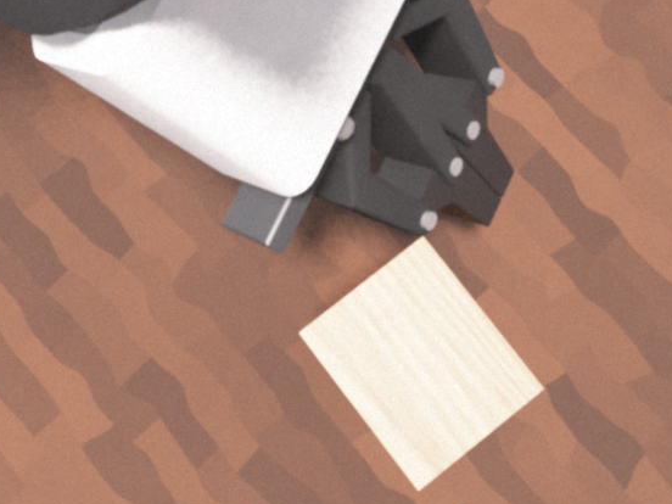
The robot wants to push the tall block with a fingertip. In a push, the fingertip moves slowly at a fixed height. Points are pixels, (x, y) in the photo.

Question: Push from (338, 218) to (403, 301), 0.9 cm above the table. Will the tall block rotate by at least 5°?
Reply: Yes.
